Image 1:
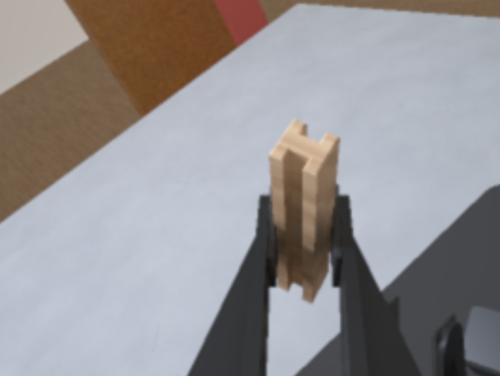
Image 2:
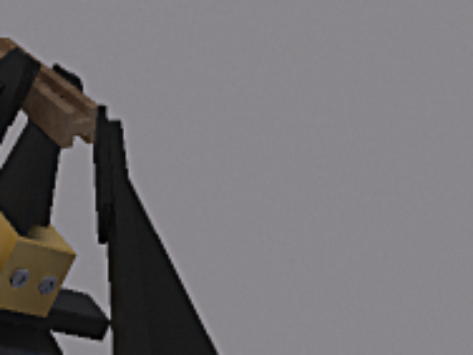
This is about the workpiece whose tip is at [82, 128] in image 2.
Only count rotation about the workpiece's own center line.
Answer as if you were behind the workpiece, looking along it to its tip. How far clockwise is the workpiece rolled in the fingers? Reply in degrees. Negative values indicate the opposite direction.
27
